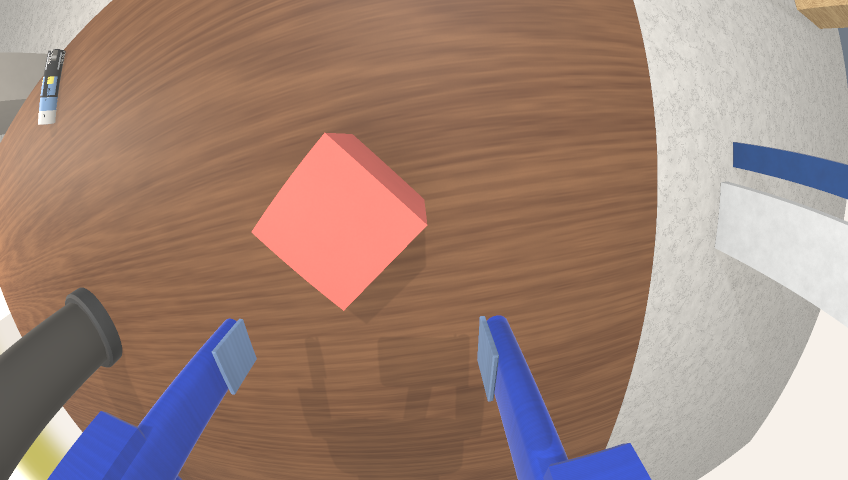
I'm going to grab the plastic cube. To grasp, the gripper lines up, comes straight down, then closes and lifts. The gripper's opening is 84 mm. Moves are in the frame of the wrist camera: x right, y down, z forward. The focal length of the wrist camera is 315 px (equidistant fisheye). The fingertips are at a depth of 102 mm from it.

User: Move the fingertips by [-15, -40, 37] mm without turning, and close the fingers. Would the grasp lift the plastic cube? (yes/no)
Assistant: yes

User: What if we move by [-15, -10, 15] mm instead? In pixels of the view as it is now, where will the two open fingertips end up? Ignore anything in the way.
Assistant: [237, 304] and [434, 303]

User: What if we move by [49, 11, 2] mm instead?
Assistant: [376, 376] and [596, 354]

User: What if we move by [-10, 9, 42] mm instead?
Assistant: [276, 330] and [442, 329]

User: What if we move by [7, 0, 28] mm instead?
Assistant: [294, 323] and [483, 318]
